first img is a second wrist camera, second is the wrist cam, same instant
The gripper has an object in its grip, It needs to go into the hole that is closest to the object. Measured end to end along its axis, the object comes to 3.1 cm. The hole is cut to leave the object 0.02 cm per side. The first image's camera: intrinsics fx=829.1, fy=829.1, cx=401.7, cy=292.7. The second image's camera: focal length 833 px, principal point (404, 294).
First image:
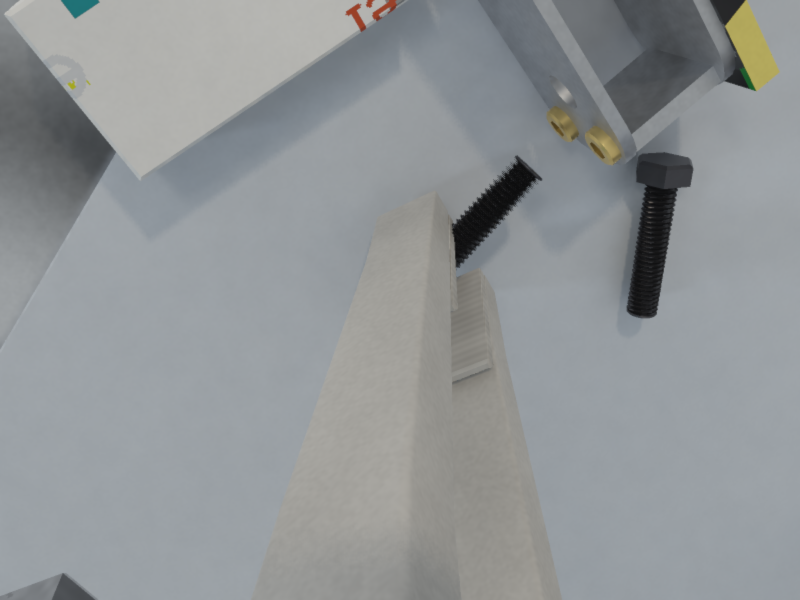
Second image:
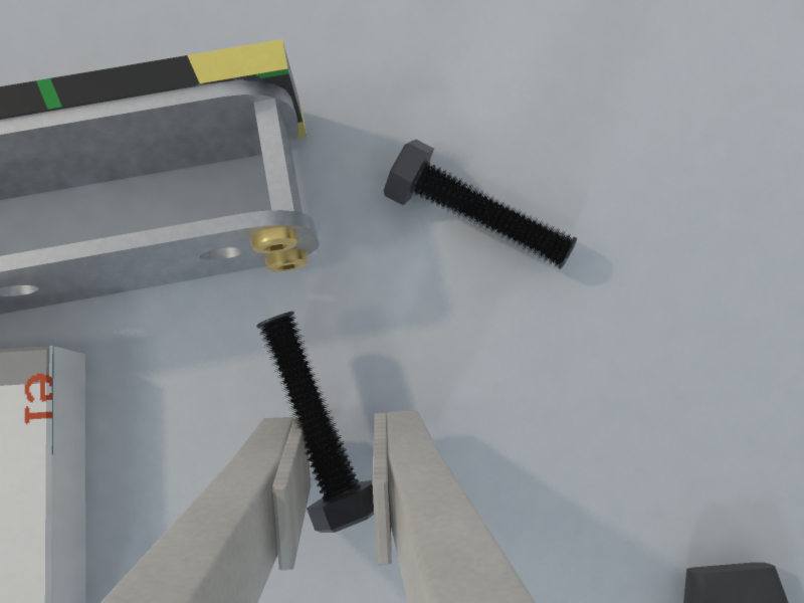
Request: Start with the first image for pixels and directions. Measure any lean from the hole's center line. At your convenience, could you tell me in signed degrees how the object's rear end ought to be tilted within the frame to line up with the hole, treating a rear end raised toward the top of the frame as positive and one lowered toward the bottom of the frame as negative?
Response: +7°
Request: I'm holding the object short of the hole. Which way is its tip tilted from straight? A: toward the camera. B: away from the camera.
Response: A
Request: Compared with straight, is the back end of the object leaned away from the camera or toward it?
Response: Away from the camera
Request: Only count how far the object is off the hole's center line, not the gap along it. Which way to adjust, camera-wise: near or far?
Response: Near.
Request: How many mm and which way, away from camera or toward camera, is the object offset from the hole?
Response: 2.5 mm away from the camera.
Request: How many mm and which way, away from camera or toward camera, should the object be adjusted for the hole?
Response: 2.5 mm toward the camera.
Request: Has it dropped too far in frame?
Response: Yes
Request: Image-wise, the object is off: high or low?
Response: Low
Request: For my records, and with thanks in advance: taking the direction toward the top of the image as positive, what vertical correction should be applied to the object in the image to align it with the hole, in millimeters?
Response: +5.6 mm
